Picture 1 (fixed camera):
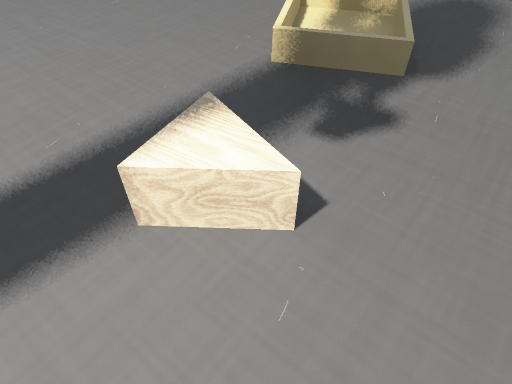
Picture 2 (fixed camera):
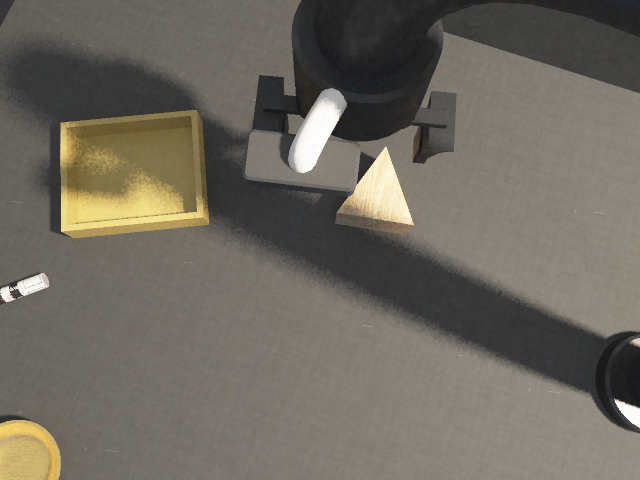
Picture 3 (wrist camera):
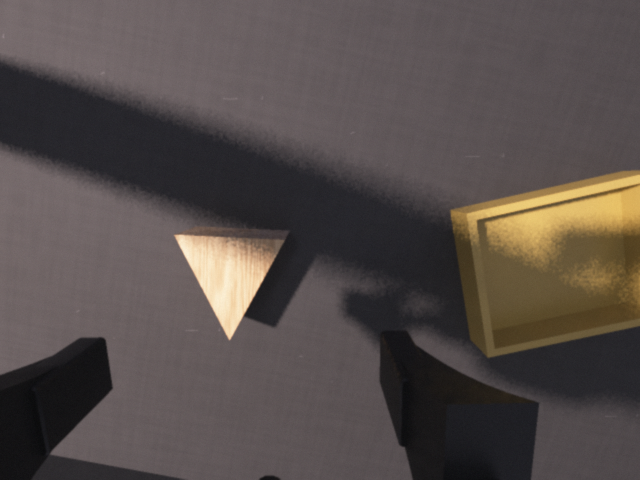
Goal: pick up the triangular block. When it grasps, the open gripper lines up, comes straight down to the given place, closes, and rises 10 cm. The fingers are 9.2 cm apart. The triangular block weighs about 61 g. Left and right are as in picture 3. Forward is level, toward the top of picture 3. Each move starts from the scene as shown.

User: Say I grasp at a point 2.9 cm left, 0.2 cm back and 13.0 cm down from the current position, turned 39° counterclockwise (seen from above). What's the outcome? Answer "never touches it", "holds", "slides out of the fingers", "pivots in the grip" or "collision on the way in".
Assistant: holds

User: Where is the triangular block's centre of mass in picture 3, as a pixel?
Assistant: (237, 265)

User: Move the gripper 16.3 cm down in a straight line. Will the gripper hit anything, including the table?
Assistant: Yes
